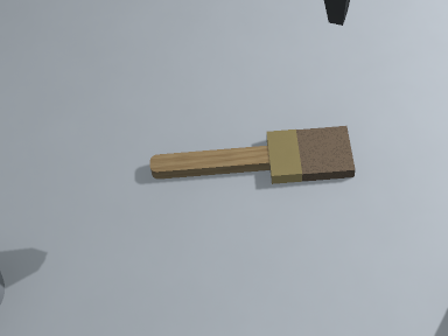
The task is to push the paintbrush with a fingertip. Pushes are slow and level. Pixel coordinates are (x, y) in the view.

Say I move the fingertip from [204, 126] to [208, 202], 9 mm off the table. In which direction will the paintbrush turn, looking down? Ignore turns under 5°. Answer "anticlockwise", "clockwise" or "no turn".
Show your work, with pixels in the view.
In the view, it goes mostly down.
The center of mass is at [270, 157].
The push's line passes left of the center of mass.
Pushing down, left of the center of mass, turns it counterclockwise.
Answer: anticlockwise
